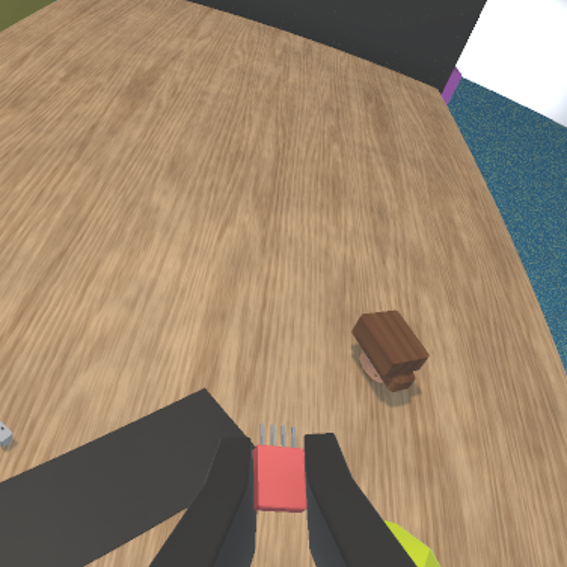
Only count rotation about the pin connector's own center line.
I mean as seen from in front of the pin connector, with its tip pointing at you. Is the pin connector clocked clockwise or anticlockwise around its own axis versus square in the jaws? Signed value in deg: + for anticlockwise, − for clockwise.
22

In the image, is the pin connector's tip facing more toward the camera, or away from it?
Away

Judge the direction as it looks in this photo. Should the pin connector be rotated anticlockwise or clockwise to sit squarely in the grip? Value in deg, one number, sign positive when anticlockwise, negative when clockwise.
22
